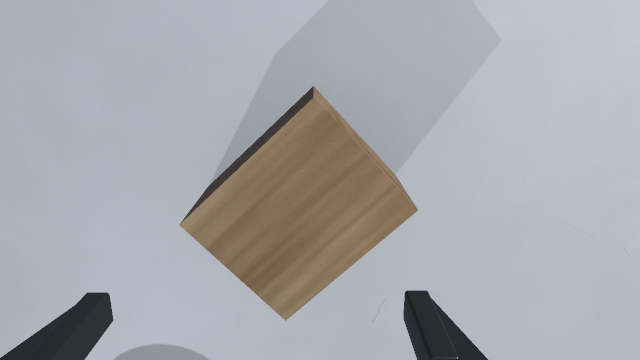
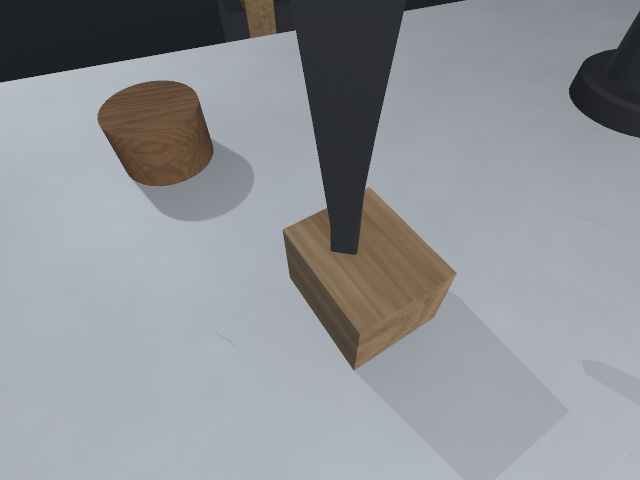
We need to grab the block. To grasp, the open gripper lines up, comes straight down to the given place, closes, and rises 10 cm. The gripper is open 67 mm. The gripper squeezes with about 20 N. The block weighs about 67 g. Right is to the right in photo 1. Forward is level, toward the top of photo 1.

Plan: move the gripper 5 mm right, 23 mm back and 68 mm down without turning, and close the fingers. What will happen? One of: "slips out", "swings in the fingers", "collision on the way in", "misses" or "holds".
slips out
